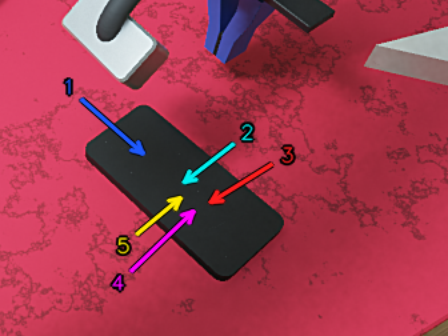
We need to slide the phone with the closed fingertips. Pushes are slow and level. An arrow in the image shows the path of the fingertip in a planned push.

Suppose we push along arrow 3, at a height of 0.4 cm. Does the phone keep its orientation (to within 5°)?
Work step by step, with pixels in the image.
The push goes from (271, 164) to (210, 202).
In the image, it goes mostly left.
The center of mass is at (180, 186).
The push's line passes below the center of mass.
Pushing left, below the center of mass, turns it clockwise.
Answer: No.
